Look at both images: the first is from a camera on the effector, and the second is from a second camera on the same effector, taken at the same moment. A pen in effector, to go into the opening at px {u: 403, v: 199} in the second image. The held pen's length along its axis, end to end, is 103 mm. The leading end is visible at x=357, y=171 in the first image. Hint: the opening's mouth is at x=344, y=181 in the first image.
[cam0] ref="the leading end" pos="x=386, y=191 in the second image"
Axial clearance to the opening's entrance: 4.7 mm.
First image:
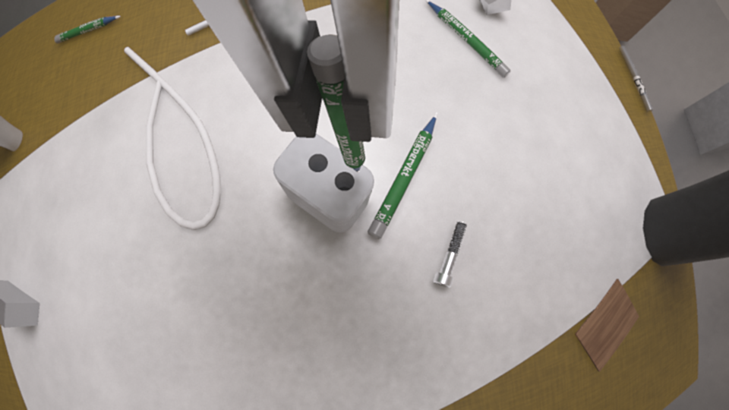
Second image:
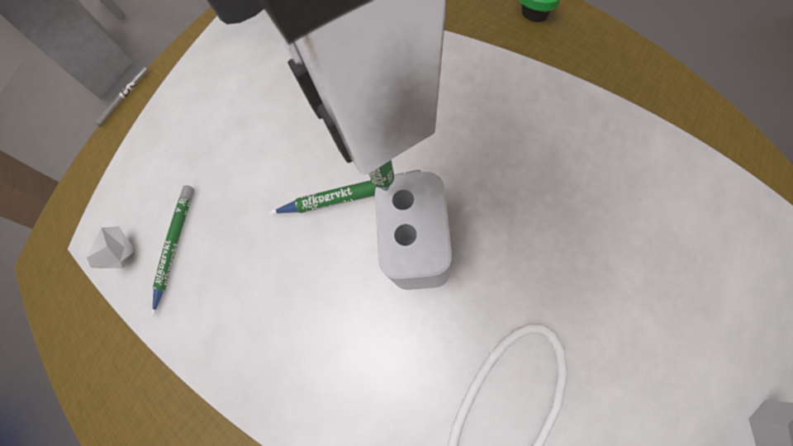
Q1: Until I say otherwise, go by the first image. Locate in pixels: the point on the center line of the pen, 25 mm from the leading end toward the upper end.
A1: x=353, y=155

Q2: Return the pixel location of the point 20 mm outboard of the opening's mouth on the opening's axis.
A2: x=344, y=169

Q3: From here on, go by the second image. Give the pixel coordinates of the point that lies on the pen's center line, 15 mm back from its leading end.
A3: x=383, y=181

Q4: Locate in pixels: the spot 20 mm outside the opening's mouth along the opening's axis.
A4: x=397, y=183

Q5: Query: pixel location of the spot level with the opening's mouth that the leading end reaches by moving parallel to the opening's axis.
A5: x=388, y=194

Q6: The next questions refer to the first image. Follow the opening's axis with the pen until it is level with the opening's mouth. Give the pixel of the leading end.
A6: x=357, y=174

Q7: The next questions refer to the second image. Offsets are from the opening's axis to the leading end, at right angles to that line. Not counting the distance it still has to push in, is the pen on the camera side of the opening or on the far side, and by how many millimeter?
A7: On the far side, 5.3 mm.

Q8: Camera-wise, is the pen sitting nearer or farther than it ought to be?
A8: farther

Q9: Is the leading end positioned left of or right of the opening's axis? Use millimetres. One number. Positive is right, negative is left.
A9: -6.0

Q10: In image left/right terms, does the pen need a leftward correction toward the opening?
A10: No

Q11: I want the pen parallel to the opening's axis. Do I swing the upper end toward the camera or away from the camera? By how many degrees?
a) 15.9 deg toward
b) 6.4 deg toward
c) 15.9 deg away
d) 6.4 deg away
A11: d

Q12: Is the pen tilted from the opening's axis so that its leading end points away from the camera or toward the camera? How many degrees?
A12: away, 6.4 deg

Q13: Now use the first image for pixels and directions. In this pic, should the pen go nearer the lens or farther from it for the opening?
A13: Nearer
